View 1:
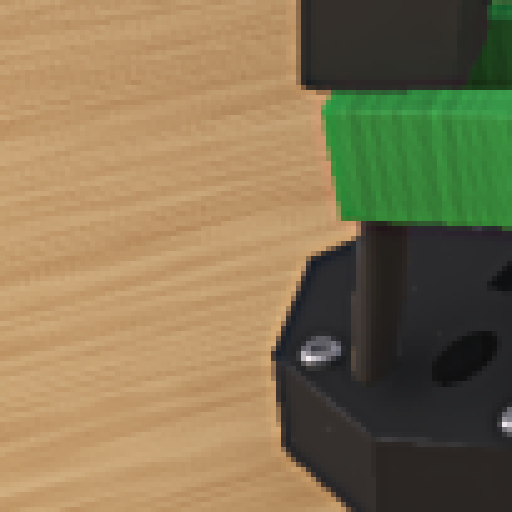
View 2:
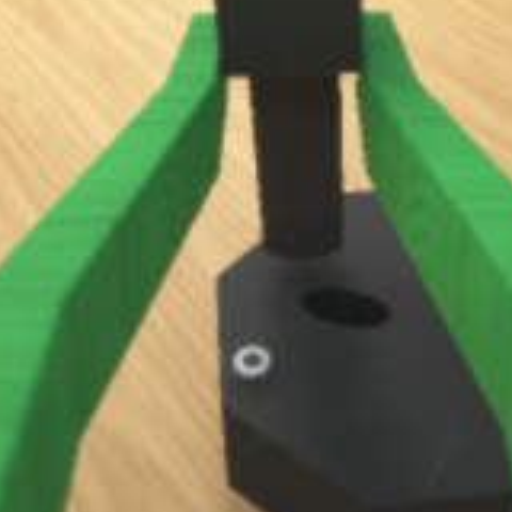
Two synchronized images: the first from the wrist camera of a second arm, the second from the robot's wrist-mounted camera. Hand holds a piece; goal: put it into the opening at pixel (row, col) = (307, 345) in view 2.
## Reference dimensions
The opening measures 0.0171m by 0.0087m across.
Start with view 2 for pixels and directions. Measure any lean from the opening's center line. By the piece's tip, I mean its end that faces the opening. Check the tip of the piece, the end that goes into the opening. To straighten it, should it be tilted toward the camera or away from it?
Toward the camera
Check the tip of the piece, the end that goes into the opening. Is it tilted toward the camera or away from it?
Away from it
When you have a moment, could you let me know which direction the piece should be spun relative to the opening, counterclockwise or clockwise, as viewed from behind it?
Clockwise
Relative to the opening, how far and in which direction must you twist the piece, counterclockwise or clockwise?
Twist it 18° clockwise.
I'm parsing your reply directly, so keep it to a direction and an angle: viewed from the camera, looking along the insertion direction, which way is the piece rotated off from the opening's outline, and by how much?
counterclockwise 18°
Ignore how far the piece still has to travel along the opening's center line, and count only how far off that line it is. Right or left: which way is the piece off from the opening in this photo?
It's off to the left.
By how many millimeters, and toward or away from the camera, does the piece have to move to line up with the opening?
13 mm toward the camera.
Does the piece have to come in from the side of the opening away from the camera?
Yes
